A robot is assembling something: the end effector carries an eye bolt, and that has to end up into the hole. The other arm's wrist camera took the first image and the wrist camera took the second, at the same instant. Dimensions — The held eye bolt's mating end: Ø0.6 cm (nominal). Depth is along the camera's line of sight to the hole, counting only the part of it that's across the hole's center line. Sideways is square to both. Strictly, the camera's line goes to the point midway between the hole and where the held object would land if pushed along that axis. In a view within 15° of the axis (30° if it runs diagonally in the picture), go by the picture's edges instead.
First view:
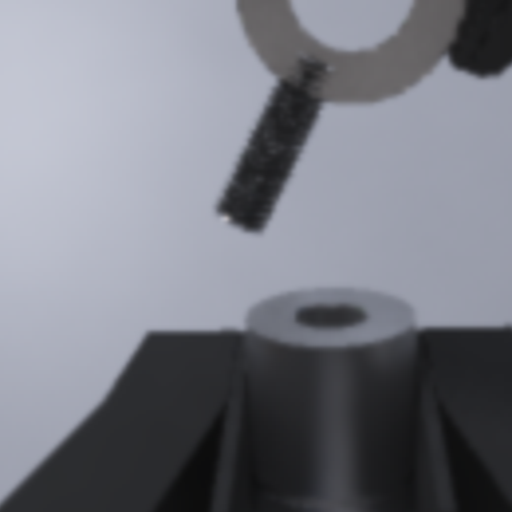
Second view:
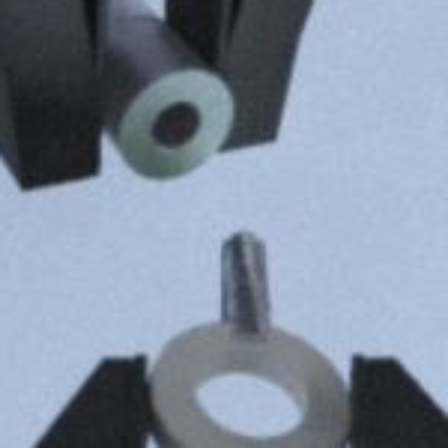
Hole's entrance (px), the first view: [330, 315]
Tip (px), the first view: [238, 221]
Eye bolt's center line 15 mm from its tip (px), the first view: [301, 90]
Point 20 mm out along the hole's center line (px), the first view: [327, 95]
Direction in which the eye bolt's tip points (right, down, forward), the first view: [-0.44, 0.88, 0.18]
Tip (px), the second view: [243, 248]
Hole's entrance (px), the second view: [177, 126]
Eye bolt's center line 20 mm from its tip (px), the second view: [247, 362]
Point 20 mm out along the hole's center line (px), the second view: [256, 219]
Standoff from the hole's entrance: 3.7 mm
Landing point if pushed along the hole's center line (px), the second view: [229, 232]
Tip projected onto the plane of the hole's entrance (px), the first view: [239, 256]
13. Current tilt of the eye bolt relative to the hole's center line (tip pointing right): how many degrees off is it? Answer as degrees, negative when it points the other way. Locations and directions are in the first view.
-27
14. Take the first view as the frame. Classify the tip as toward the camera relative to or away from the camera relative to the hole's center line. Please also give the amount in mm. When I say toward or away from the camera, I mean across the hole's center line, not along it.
Away, 18.5 mm
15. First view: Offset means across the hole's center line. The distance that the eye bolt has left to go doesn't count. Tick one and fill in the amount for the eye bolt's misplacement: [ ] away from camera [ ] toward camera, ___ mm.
Away from camera, 18.5 mm
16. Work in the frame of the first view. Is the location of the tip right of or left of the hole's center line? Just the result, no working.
Left
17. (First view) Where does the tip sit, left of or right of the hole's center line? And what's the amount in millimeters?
Left, 8.6 mm
